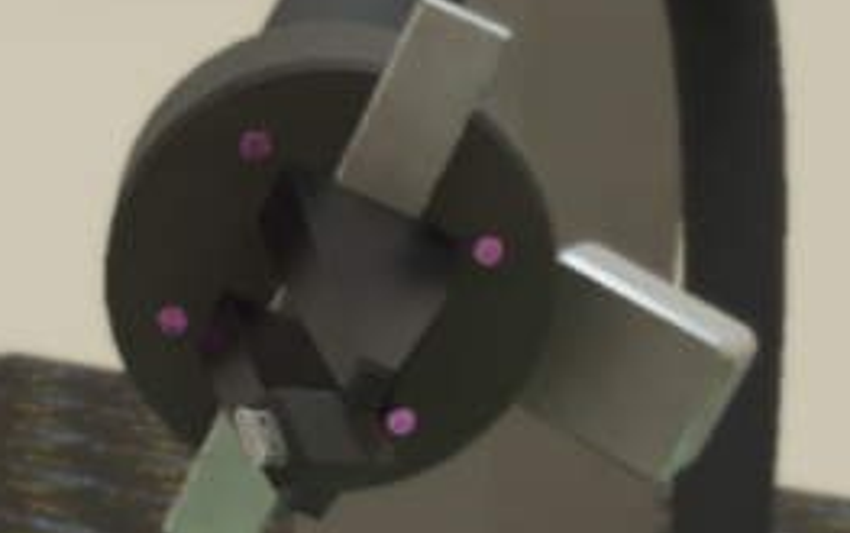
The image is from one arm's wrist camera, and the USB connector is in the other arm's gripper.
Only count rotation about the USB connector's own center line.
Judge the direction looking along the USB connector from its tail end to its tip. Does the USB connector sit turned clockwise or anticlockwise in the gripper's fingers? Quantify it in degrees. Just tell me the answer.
anticlockwise, 31.5°
